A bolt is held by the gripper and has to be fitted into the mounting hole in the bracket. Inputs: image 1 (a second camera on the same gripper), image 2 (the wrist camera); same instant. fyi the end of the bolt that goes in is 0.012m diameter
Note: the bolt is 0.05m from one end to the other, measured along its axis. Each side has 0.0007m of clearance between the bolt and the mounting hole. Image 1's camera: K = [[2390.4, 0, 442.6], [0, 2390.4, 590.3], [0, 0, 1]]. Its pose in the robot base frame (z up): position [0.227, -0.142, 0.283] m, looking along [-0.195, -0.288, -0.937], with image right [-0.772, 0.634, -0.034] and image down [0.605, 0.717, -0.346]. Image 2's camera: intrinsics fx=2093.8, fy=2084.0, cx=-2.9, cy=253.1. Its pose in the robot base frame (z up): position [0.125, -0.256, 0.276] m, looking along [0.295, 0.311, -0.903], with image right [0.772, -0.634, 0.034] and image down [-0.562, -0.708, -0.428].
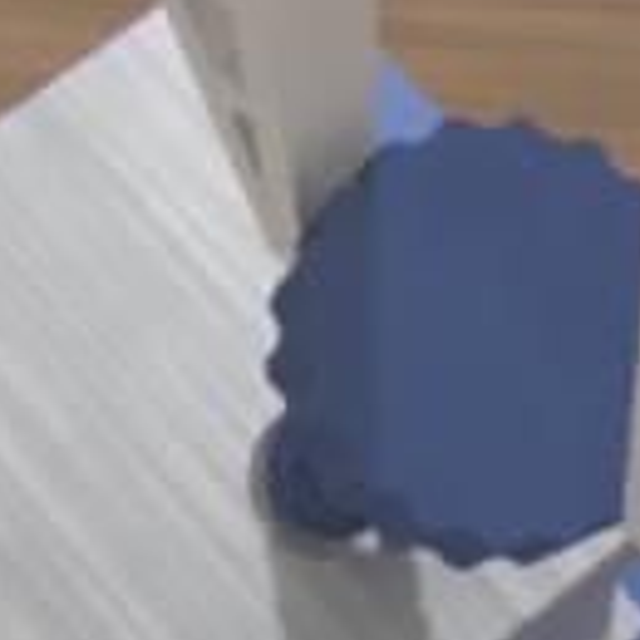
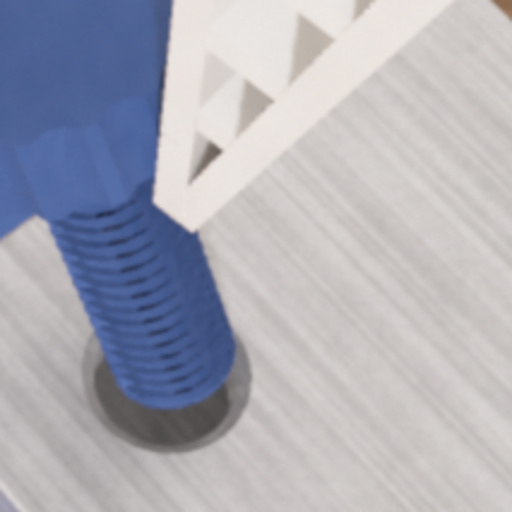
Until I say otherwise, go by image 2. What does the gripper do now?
Swing the bolt's back end 21° to the right and 6° nearer to the camera, pivoting on its bottom. Move the bolt 1 mm nearer to the camera. Then slide it straight in.
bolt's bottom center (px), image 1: (332, 473)
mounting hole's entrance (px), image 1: (340, 475)
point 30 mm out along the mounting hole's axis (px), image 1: (310, 314)
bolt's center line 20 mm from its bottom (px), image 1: (393, 424)
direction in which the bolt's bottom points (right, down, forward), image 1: [-0.28, 0.14, 0.95]
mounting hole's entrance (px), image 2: (166, 373)
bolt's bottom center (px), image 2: (174, 357)
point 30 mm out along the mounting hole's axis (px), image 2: (207, 232)
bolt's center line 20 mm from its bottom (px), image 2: (124, 229)
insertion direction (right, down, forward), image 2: [-0.03, 0.43, 0.90]
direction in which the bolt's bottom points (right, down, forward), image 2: [0.28, 0.58, 0.76]
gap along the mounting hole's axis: 2 mm
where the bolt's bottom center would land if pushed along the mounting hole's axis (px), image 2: (172, 366)
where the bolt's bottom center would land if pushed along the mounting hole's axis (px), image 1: (334, 483)
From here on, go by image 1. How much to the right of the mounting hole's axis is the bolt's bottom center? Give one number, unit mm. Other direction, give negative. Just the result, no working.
-1
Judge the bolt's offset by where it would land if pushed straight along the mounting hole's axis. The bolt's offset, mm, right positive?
-1 mm
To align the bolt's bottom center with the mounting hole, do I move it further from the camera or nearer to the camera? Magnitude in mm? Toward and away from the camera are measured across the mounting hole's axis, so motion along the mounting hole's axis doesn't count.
1 mm further
